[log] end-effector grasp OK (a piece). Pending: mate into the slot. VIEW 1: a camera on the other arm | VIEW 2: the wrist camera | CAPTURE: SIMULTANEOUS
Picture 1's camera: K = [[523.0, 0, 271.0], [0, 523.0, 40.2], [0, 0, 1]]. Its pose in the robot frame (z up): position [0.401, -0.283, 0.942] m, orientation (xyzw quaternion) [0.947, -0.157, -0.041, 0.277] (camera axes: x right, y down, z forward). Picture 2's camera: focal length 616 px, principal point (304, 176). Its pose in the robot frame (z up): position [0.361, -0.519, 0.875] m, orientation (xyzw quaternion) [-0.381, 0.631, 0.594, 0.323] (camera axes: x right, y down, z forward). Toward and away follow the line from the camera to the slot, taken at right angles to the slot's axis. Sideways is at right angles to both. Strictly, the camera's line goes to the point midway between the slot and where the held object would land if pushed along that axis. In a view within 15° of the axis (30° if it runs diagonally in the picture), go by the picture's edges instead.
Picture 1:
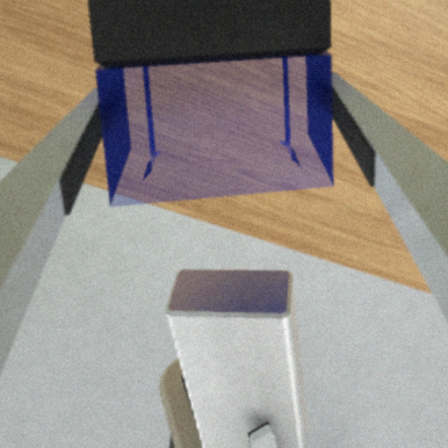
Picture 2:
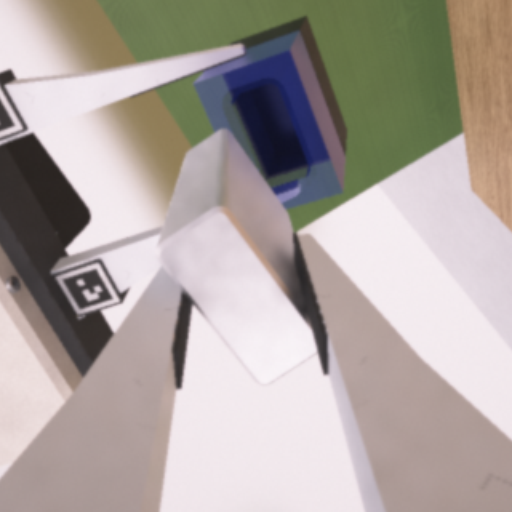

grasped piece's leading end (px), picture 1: (230, 290)
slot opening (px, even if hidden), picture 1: (222, 165)
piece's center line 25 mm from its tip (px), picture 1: (243, 363)
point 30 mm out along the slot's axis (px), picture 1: (230, 292)
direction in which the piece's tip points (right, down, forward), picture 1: [-0.09, -0.89, -0.44]
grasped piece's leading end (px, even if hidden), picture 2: (238, 186)
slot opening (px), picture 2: (270, 139)
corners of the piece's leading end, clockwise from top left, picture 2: (187, 155), (225, 129), (286, 216), (250, 240)
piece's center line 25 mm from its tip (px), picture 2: (239, 222)
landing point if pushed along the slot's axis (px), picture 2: (256, 144)
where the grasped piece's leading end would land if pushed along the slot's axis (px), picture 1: (223, 173)
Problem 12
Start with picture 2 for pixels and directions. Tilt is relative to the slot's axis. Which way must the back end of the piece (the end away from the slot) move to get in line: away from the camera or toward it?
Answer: Away from the camera
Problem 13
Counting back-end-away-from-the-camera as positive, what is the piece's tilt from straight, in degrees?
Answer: -13 degrees
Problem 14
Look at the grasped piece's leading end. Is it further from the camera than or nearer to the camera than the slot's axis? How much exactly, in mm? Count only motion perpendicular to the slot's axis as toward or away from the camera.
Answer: 3 mm further
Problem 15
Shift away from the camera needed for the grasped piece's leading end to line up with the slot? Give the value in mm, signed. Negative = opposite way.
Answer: -3
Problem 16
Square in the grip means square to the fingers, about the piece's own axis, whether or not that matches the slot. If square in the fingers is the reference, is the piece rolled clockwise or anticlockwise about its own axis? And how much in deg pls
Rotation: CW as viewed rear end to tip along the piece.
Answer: 31° anticlockwise
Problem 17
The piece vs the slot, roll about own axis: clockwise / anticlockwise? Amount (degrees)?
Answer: 13° anticlockwise
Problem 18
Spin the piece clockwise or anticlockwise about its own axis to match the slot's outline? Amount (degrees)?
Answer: 13° clockwise
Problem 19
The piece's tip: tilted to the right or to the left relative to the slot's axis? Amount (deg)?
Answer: 7° left
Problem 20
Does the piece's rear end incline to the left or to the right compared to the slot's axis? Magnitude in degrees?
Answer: 7° right
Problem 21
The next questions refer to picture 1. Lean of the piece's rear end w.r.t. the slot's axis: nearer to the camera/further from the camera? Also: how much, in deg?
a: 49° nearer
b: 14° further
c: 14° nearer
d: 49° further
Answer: b
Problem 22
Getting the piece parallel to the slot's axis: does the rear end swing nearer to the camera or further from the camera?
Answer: nearer
